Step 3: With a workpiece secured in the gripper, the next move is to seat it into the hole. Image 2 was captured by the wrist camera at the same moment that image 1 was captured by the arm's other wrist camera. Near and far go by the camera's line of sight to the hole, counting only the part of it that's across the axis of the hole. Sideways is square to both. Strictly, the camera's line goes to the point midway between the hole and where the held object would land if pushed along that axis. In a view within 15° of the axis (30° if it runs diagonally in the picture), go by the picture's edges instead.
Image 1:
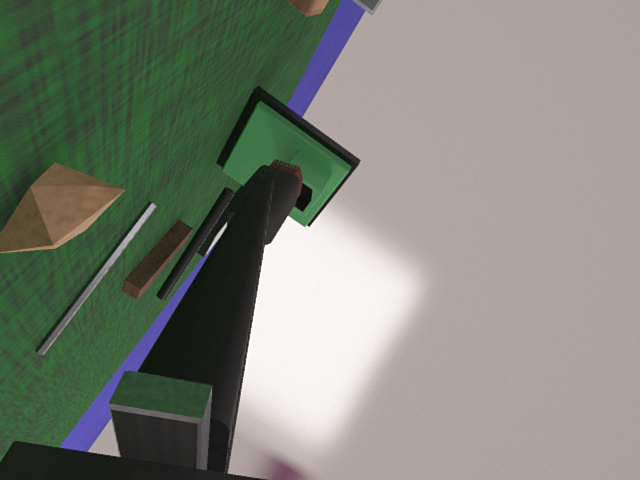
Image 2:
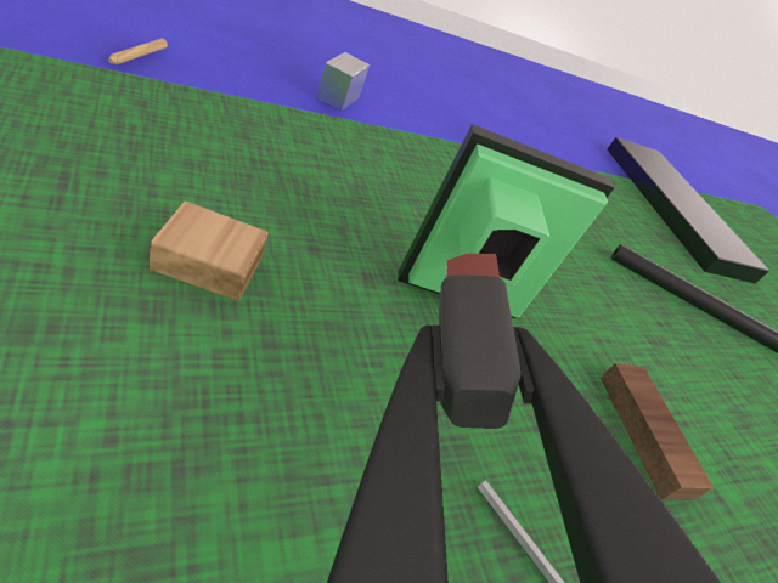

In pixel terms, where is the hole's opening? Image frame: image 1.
[295, 192]
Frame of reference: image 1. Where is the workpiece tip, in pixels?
[285, 175]
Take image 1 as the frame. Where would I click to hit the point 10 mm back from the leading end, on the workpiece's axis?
[278, 185]
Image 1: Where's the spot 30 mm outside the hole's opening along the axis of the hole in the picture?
[274, 224]
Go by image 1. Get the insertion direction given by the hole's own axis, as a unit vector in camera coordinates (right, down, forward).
[0.25, -0.55, 0.80]
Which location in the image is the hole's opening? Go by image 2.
[504, 253]
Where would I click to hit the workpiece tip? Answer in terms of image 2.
[468, 275]
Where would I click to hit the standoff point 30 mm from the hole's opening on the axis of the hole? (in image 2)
[516, 324]
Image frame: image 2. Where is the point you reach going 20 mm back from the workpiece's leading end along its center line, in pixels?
[473, 323]
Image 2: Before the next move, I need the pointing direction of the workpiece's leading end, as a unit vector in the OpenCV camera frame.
[0.06, -0.67, 0.74]
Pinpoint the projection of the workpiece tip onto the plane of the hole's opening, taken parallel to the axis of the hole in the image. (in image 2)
[467, 264]
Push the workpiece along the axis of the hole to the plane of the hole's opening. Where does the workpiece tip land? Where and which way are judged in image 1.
[288, 170]
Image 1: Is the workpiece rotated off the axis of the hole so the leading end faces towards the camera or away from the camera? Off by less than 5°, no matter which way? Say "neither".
neither
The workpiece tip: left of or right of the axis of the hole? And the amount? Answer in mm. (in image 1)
8.3 mm left
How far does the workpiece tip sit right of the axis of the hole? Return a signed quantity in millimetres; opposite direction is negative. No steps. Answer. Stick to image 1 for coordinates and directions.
-8.3
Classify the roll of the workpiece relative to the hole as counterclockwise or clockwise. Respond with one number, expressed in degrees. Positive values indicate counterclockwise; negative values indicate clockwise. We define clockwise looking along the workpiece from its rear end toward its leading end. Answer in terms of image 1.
21
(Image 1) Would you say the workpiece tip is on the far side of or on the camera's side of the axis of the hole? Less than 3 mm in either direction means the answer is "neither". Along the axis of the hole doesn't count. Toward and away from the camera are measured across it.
camera's side
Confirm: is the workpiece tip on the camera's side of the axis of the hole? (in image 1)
yes
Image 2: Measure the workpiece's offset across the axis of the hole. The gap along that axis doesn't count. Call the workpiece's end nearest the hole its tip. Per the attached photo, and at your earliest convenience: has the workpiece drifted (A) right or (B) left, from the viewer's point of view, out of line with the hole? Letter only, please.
B
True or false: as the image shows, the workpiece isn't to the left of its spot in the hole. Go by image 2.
False
